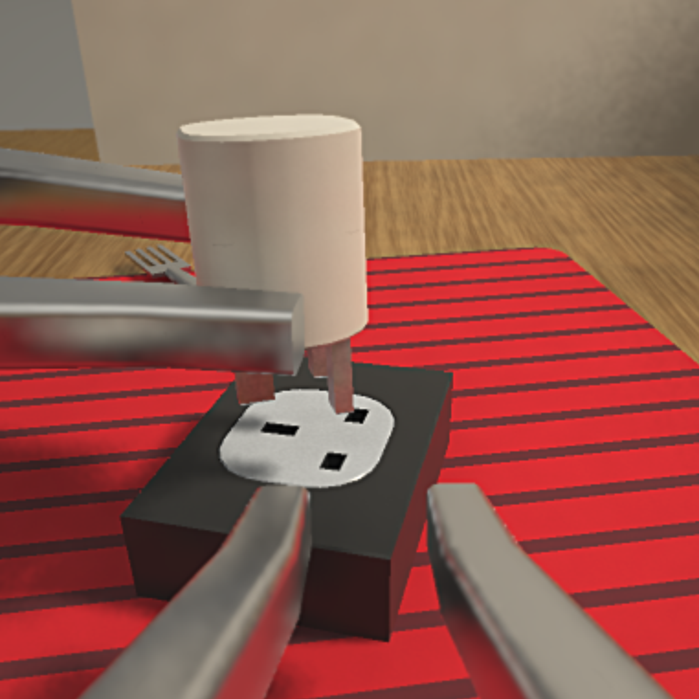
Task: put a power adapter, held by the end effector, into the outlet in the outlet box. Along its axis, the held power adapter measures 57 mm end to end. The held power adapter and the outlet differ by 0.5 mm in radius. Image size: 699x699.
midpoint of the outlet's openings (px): (308, 432)
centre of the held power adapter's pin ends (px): (289, 396)
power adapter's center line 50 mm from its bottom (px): (268, 162)
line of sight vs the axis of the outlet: 58.9°
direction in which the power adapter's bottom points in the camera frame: [0.05, 0.89, 0.45]
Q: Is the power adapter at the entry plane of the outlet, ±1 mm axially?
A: no
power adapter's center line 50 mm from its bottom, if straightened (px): (274, 166)
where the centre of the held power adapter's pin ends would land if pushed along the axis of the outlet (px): (292, 454)
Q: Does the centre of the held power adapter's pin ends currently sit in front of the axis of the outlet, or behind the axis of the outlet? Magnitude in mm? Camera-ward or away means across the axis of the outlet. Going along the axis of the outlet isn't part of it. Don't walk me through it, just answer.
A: in front, 9.7 mm
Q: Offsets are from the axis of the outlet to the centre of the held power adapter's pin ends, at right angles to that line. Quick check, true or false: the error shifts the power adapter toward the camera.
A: True
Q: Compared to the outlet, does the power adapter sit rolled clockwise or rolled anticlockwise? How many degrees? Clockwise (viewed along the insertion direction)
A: anticlockwise, 29.4°
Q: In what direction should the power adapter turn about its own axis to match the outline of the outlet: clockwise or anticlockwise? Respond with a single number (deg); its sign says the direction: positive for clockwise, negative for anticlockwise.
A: 29.4
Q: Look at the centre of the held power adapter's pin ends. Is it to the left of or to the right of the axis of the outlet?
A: left
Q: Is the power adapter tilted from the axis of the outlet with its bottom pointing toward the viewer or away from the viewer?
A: toward
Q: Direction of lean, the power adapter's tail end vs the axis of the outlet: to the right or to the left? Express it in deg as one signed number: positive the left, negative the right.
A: 1.3
